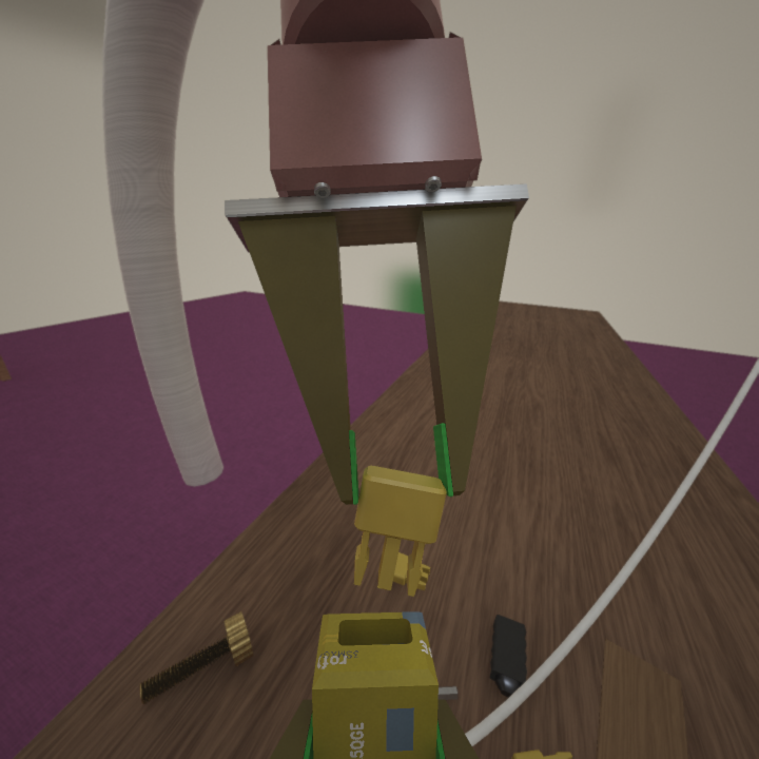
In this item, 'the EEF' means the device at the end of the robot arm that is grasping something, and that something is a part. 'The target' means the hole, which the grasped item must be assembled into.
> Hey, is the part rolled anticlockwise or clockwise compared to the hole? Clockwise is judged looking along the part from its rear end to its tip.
clockwise
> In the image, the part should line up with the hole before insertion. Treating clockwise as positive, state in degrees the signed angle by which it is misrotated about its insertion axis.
+5°
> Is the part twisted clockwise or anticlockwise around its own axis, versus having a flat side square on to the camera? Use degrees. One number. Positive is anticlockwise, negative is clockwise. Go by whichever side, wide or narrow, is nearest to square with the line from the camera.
6
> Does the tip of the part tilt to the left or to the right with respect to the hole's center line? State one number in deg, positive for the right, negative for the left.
-10
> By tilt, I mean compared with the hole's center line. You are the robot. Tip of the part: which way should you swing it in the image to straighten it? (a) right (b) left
a
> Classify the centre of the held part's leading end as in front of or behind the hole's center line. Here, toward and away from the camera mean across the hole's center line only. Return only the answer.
behind
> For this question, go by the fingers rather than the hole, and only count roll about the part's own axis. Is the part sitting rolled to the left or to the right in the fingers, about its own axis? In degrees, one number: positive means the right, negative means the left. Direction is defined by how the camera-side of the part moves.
-5
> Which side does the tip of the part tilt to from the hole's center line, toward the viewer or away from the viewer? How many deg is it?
0 degrees
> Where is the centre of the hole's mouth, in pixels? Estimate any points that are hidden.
[375, 631]
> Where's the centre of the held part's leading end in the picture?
[384, 581]
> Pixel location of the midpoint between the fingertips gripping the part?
[401, 497]
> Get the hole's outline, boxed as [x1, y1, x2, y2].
[337, 618, 413, 645]
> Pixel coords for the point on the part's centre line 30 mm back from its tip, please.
[402, 488]
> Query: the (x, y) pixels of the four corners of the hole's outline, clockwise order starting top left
[339, 620], [409, 618], [413, 643], [337, 645]
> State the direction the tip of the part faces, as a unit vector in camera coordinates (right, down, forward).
[-0.17, 0.98, 0.12]
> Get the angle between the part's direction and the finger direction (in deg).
23 degrees
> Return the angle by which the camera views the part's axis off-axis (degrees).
54 degrees
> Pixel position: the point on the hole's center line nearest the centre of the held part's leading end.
[375, 592]
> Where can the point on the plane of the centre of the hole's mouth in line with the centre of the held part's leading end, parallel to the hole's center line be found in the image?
[383, 619]
